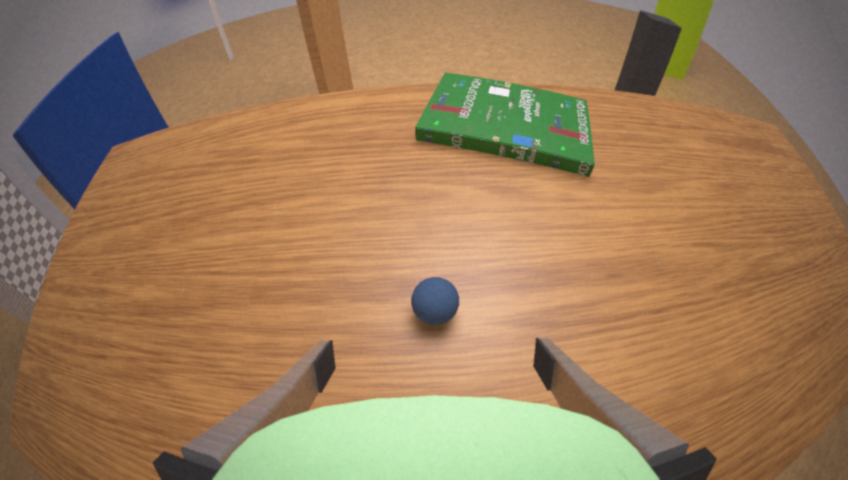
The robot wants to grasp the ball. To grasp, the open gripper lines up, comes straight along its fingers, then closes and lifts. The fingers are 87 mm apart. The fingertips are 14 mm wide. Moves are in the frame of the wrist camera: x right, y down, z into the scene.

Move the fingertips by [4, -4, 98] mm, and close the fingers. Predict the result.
It's held firmly, and lifts cleanly.
